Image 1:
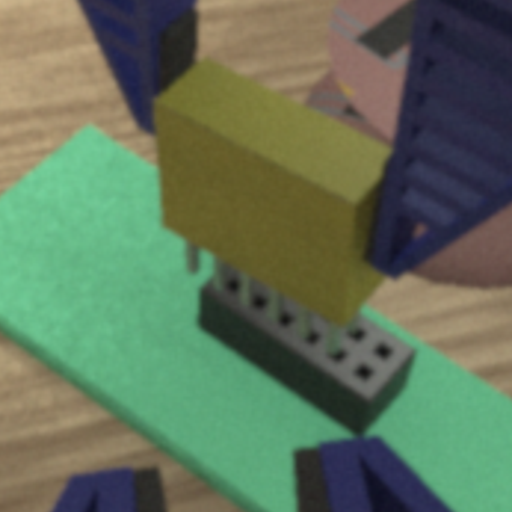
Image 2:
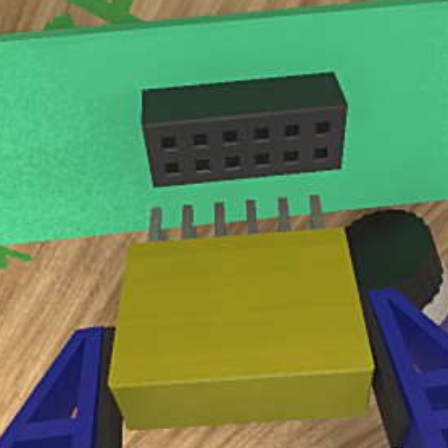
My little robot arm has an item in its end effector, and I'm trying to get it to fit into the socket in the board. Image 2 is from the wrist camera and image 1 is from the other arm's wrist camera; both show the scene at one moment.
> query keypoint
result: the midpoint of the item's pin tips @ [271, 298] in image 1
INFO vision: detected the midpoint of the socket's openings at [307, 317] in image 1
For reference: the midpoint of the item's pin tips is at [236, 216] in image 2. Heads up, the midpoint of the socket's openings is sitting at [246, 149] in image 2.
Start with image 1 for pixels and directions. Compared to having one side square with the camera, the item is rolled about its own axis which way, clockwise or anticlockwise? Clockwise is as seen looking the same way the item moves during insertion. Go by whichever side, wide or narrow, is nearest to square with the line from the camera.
clockwise

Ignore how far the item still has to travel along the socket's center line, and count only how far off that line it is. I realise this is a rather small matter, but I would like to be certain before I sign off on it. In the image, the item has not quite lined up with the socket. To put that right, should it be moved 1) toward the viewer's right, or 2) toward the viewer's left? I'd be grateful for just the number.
1

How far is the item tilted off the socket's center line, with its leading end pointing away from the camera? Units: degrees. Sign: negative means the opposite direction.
-2

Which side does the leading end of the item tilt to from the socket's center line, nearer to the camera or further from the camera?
nearer

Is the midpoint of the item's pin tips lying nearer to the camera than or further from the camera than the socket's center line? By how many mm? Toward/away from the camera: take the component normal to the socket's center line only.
4.1 mm nearer

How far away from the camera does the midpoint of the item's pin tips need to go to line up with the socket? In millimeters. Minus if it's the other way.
4.1

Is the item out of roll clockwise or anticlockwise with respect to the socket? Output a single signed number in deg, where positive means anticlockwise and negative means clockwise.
2

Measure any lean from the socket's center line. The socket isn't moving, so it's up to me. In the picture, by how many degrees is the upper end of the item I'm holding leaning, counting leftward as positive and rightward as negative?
4°

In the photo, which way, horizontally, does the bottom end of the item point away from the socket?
Right

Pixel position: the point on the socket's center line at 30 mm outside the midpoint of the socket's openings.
[329, 189]

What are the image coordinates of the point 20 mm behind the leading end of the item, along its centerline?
[274, 205]

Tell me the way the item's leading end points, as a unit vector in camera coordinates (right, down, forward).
[0.01, 0.58, 0.81]

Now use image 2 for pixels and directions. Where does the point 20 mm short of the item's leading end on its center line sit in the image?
[239, 310]

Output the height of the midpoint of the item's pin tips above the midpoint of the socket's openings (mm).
9.0

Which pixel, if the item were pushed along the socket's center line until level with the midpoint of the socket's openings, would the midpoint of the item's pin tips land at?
[231, 182]

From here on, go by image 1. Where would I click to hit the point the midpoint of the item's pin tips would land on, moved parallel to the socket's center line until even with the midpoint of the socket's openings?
[266, 333]
